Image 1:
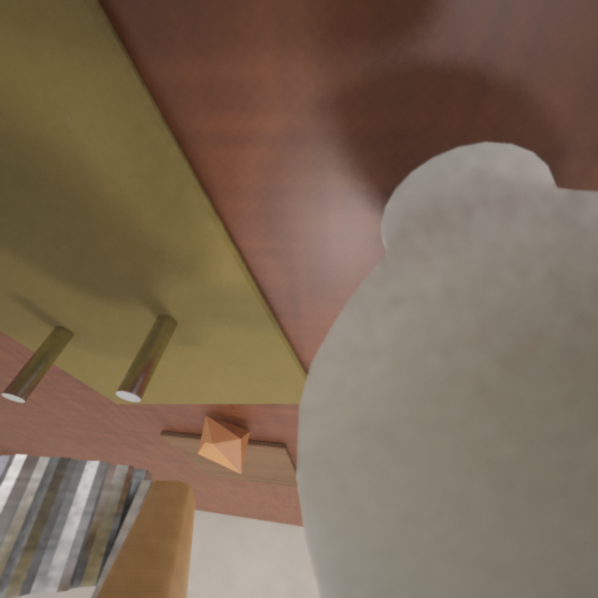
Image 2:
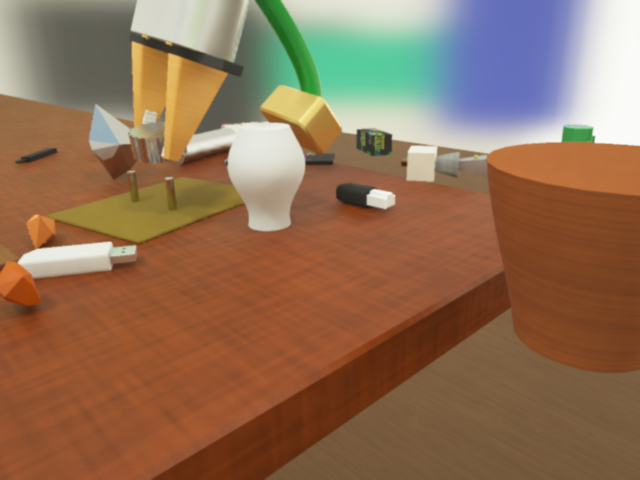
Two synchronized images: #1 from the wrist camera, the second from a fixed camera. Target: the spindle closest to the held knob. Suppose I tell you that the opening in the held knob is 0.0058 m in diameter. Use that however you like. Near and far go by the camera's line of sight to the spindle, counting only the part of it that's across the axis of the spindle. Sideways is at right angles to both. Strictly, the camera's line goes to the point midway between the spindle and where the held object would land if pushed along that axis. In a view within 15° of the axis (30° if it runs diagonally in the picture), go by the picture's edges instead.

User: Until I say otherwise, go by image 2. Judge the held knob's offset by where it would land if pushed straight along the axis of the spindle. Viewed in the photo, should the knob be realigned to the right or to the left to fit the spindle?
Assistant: Right
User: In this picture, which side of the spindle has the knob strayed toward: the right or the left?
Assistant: It has strayed toward the left.
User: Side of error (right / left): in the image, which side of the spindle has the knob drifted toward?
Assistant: Left
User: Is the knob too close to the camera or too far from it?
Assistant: Too far
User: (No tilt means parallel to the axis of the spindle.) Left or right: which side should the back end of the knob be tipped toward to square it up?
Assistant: Right
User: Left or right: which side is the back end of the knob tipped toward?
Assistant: Left
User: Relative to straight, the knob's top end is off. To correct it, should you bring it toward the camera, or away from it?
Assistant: away
